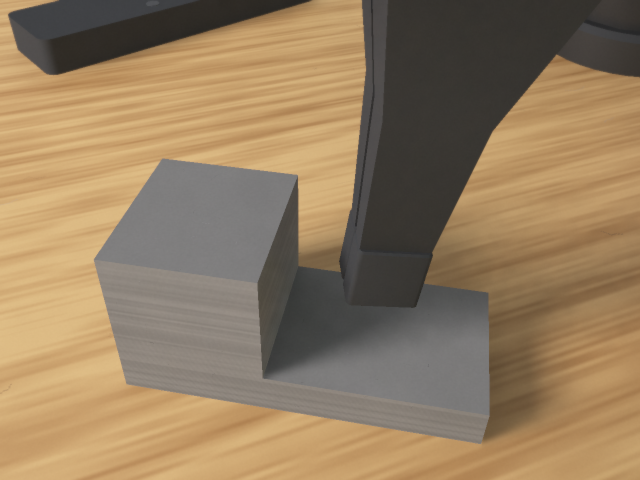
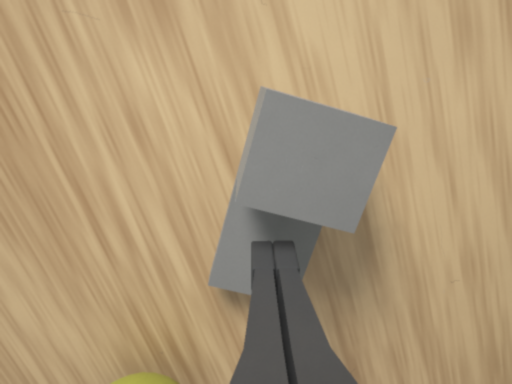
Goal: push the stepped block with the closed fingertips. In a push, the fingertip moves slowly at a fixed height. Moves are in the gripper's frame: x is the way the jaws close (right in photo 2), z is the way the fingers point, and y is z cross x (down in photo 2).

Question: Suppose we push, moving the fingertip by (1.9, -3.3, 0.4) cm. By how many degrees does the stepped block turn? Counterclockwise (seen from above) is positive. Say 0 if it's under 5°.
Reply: 16

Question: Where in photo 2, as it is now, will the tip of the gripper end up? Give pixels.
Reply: (322, 181)

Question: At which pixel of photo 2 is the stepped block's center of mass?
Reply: (290, 180)

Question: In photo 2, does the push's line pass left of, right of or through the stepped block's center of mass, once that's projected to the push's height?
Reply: Right of it
